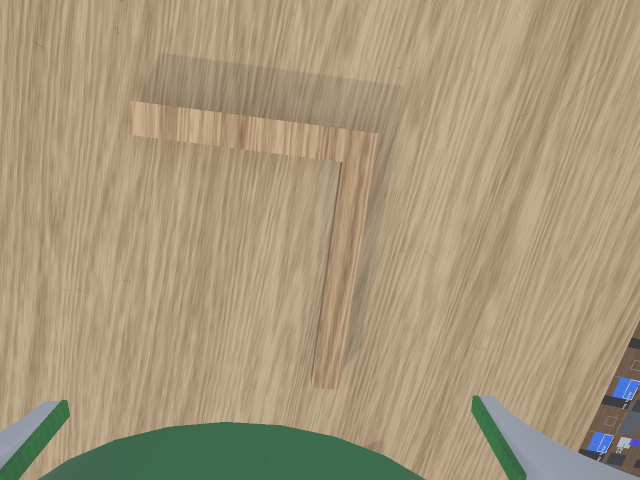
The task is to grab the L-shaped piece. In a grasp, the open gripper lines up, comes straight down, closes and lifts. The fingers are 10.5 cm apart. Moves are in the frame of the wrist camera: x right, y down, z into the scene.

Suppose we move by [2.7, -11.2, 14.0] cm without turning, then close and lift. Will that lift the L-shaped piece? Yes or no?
No

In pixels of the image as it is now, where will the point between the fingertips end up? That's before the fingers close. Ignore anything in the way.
[344, 122]
